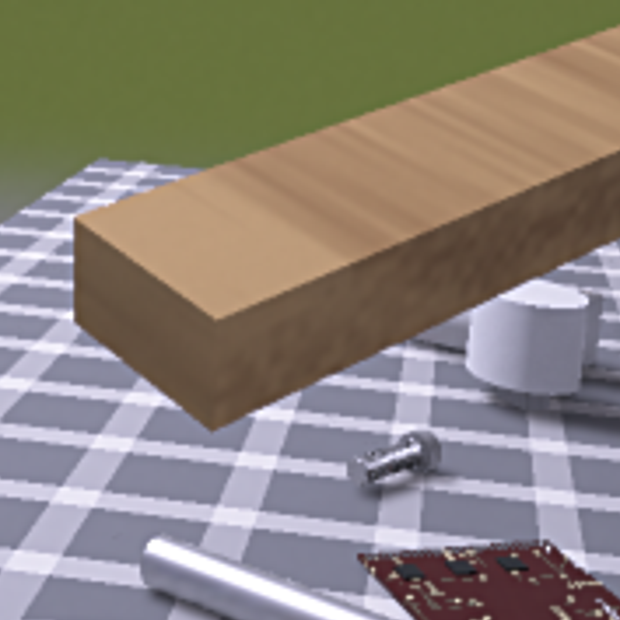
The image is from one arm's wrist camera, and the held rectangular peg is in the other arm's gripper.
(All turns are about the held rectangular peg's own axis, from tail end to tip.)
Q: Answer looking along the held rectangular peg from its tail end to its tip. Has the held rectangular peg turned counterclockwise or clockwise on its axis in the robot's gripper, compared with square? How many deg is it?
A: Counterclockwise, 24°
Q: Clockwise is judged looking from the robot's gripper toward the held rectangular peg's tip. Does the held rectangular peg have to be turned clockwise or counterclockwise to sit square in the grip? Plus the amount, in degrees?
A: Clockwise, 24°
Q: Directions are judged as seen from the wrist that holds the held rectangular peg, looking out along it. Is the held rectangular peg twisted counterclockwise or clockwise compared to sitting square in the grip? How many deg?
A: Counterclockwise, 24°
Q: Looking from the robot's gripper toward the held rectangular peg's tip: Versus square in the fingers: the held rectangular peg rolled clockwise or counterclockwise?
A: Counterclockwise
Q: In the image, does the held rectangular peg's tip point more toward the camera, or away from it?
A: Toward
